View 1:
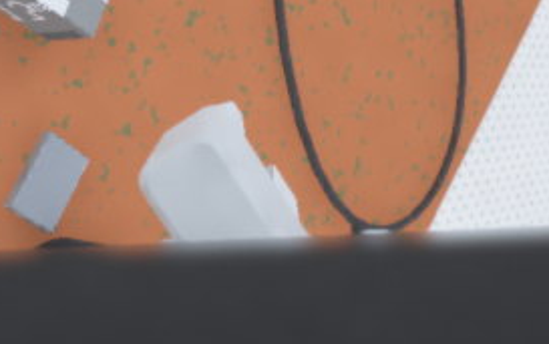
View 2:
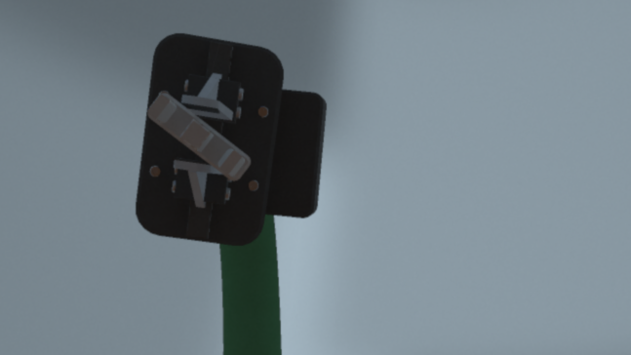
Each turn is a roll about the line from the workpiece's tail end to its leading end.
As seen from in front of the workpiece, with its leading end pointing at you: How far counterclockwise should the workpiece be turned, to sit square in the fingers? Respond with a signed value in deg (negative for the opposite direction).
30
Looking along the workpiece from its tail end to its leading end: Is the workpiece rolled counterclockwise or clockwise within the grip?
counterclockwise
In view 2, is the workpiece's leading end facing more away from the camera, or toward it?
toward
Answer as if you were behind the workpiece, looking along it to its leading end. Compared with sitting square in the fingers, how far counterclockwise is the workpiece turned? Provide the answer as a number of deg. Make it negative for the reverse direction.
30
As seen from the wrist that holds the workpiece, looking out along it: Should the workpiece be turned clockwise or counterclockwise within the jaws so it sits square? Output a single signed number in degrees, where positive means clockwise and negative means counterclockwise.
30
